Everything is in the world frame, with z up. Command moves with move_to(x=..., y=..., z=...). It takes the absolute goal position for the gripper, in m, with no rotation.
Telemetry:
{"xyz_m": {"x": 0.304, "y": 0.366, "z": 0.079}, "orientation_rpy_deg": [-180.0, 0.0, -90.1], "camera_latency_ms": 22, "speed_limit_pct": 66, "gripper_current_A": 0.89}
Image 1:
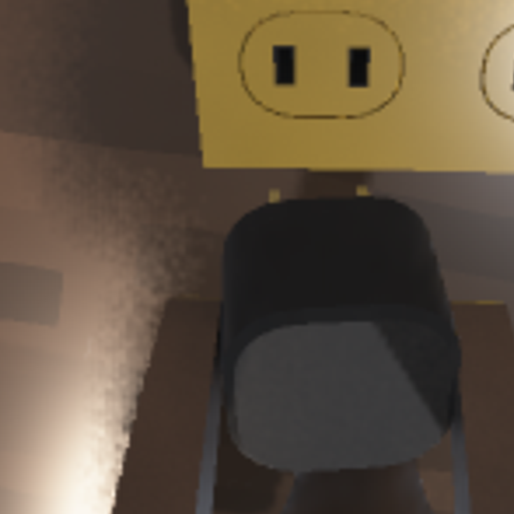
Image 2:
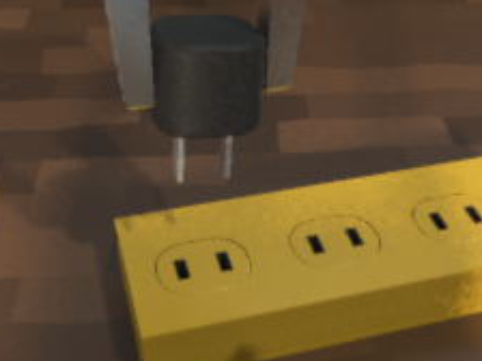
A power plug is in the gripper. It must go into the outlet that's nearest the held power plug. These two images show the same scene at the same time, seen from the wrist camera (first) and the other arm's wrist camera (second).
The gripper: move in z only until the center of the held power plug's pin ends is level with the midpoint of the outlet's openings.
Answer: move_to(x=0.304, y=0.366, z=0.045)
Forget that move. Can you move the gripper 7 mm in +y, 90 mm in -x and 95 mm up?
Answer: move_to(x=0.214, y=0.373, z=0.174)
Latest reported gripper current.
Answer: 0.89 A
